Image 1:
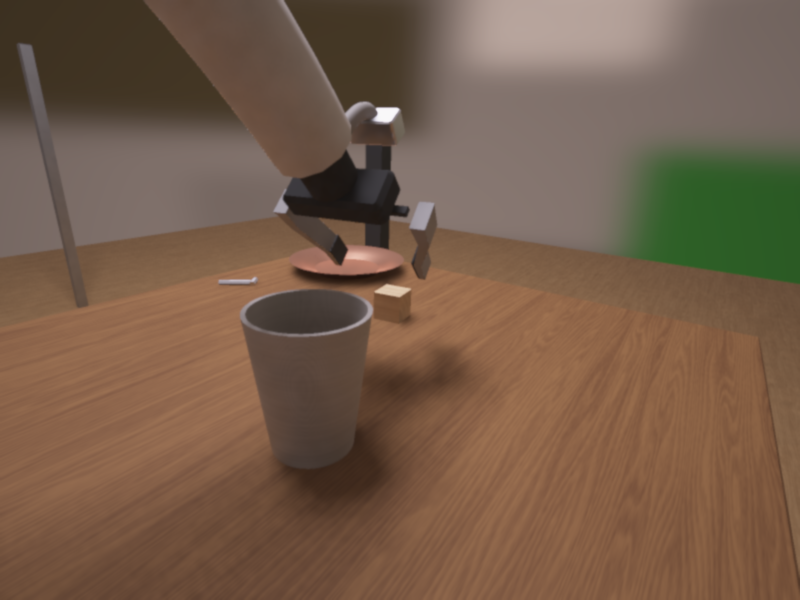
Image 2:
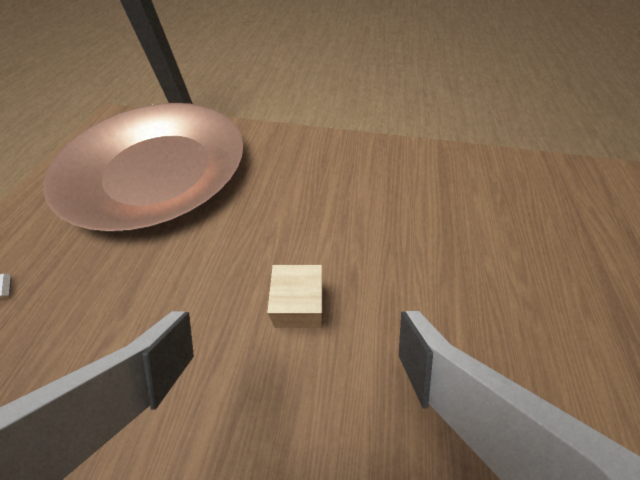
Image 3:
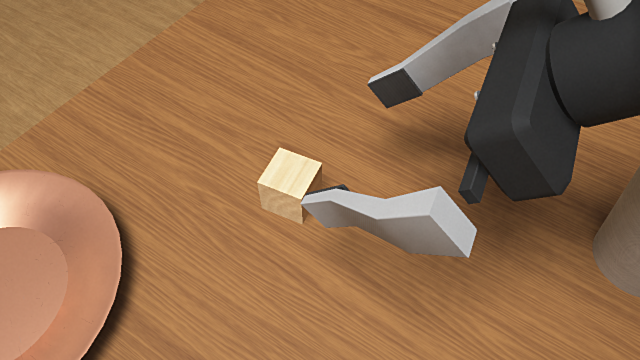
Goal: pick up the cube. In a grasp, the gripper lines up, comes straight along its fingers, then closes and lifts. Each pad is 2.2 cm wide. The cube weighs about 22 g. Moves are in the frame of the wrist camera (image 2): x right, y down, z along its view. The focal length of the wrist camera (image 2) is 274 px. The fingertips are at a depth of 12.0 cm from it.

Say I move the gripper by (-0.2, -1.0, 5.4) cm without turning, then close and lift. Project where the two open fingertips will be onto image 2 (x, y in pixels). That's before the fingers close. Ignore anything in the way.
(228, 290) and (371, 289)

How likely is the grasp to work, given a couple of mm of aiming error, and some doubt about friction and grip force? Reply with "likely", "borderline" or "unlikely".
likely

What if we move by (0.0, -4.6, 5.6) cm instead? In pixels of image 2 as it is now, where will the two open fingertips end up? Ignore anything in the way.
(232, 232) and (374, 232)

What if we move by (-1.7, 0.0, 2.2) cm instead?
(178, 319) and (354, 319)
